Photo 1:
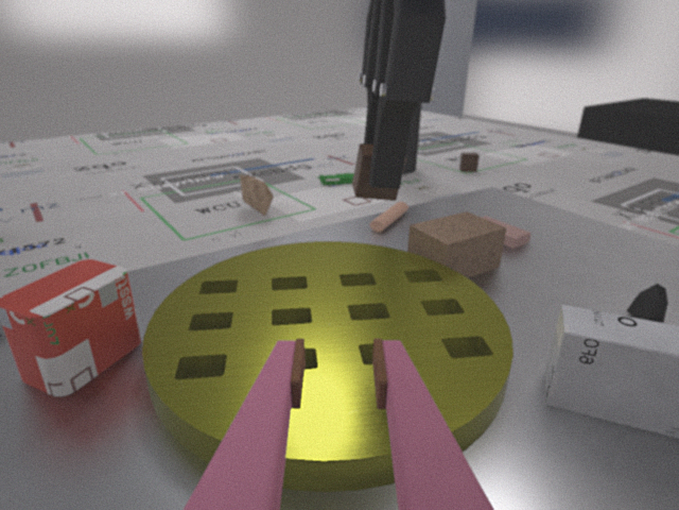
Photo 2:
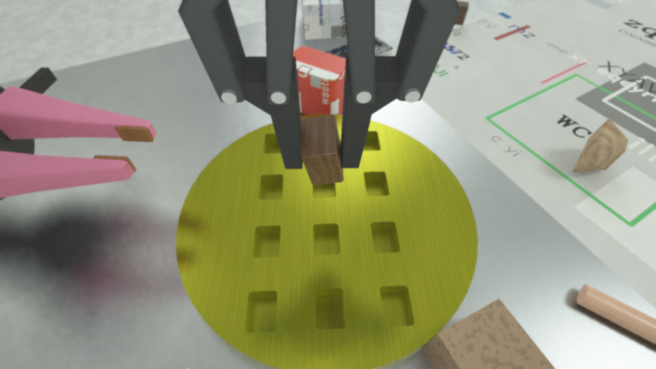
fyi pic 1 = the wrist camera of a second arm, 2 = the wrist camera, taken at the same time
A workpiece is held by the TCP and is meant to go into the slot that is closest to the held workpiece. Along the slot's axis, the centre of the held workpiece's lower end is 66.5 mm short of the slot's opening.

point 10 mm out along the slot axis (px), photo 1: (369, 295)
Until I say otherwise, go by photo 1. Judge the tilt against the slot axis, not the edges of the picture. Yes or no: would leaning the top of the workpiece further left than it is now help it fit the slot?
yes
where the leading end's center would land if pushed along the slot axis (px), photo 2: (326, 238)
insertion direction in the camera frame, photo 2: [0.00, 0.62, 0.79]
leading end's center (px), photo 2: (327, 165)
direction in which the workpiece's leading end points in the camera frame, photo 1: [-0.14, 0.82, 0.55]
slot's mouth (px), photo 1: (368, 311)
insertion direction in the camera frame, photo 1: [-0.01, 0.91, 0.42]
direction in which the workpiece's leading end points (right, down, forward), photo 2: [0.16, 0.52, 0.84]
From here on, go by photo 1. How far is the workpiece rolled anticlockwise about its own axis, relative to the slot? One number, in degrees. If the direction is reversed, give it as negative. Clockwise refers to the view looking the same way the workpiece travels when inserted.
-1
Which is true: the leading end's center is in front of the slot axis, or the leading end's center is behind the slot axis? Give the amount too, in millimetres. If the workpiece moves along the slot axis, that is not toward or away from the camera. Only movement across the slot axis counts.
behind, 0.2 mm
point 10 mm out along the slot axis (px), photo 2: (326, 230)
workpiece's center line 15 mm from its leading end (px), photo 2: (320, 144)
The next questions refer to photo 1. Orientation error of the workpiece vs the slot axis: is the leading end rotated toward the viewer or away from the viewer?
away
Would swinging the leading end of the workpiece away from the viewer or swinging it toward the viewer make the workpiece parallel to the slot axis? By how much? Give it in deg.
toward, 8°
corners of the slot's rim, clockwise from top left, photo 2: (313, 224), (338, 223), (340, 254), (313, 255)
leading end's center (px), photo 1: (373, 192)
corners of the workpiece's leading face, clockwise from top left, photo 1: (351, 183), (391, 187), (396, 201), (355, 197)
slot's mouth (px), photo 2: (326, 238)
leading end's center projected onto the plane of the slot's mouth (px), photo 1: (368, 311)
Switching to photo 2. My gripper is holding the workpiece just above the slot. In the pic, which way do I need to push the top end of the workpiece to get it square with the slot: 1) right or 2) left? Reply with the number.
1
